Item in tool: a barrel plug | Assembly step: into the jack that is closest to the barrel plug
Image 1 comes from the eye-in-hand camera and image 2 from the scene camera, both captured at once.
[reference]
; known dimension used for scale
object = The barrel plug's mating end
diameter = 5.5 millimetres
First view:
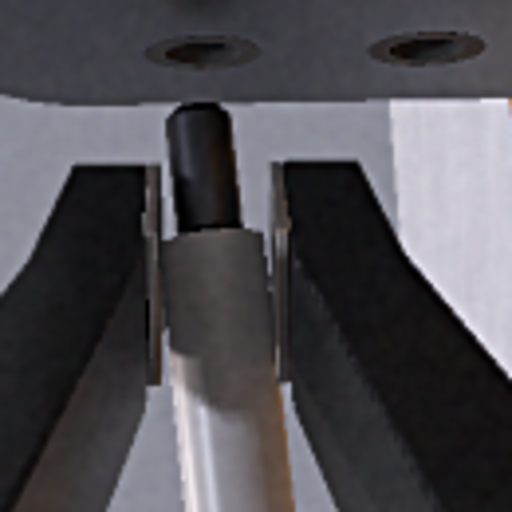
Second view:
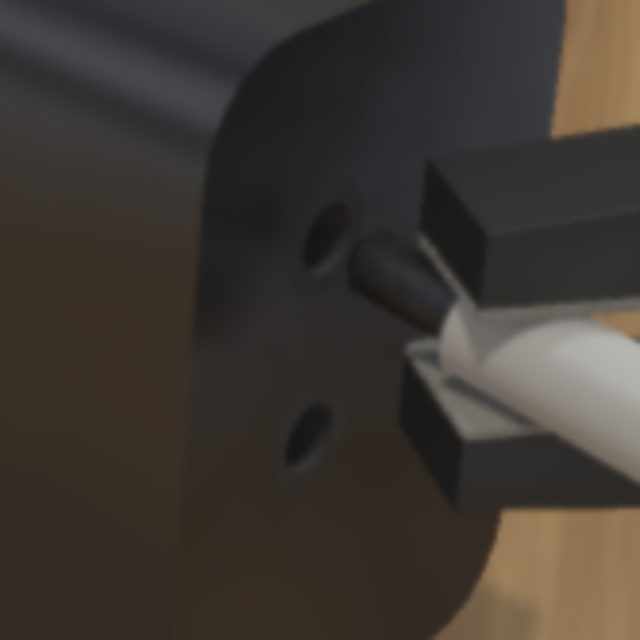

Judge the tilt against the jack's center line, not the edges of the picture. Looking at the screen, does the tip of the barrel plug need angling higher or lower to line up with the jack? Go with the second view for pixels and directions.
Lower
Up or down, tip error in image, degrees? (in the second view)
Up 5°
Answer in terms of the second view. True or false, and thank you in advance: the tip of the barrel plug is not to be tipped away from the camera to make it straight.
False
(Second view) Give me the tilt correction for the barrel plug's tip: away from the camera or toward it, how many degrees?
Away from the camera, 2°
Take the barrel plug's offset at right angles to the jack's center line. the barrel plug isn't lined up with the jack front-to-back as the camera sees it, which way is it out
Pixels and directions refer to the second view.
forward, toward the camera
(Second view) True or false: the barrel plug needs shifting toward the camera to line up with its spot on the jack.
False
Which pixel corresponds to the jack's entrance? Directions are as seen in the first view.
[202, 52]
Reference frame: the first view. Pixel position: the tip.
[196, 108]
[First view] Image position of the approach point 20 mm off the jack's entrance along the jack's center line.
[206, 294]
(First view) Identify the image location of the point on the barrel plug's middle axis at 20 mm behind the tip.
[223, 350]
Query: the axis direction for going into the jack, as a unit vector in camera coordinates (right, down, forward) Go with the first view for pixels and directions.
[-0.02, -0.98, 0.19]
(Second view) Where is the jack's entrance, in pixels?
[327, 239]
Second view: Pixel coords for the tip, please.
[362, 256]
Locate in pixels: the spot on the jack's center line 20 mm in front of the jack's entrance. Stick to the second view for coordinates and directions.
[537, 332]
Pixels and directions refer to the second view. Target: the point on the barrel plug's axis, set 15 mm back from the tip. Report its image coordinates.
[518, 344]
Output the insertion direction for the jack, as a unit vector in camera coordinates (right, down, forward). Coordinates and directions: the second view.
[-0.75, -0.31, 0.59]
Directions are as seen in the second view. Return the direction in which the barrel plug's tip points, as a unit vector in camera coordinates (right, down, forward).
[-0.73, -0.40, 0.56]
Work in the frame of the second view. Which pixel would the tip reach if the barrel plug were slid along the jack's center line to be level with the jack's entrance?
[318, 237]
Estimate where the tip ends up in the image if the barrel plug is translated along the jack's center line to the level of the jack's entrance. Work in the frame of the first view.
[196, 57]
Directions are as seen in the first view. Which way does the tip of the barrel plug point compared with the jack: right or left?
Left
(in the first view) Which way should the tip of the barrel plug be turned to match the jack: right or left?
Right
